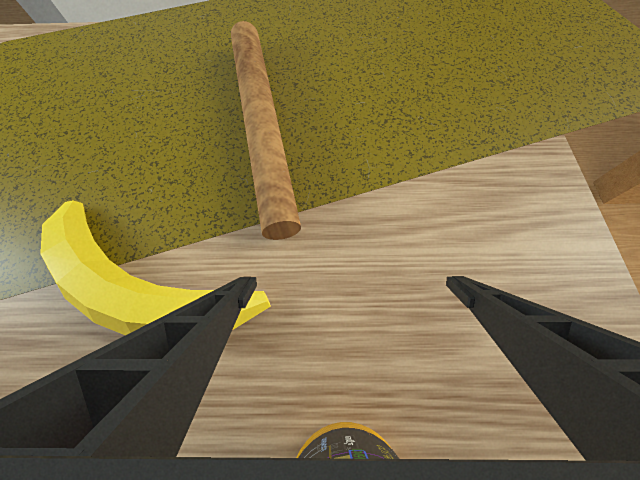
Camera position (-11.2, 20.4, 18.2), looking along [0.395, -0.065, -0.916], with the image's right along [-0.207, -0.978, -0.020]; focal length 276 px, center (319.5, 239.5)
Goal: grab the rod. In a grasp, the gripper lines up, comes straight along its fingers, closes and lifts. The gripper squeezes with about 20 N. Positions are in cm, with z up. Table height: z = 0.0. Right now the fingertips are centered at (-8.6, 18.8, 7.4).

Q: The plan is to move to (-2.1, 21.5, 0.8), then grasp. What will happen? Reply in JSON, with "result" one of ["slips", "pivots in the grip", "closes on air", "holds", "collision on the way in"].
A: {"result": "holds"}
